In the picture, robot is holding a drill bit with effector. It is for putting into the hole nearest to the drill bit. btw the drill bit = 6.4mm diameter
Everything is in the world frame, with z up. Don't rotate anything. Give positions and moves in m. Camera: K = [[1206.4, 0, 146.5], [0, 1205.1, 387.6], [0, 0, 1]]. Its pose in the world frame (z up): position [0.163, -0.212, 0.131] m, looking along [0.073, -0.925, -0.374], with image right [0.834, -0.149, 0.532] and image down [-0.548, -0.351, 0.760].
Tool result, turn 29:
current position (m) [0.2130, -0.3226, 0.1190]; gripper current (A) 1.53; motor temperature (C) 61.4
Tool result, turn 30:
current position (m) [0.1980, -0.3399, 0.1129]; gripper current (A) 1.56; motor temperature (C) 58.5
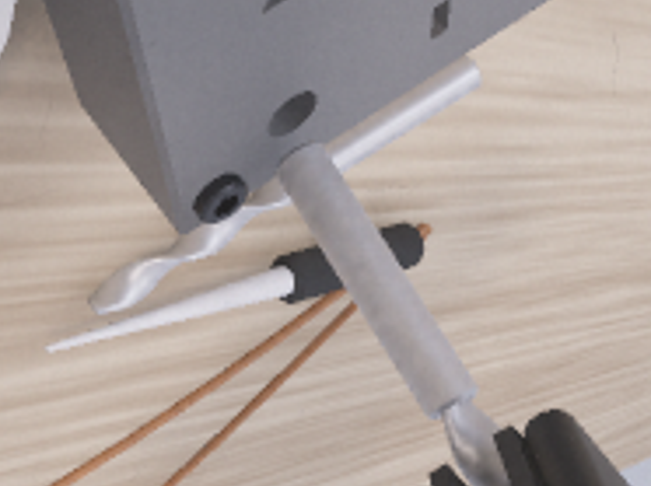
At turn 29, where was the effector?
[0.2130, -0.3226, 0.1190]

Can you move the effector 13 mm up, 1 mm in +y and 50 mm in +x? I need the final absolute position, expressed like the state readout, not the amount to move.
[0.2480, -0.3389, 0.1259]
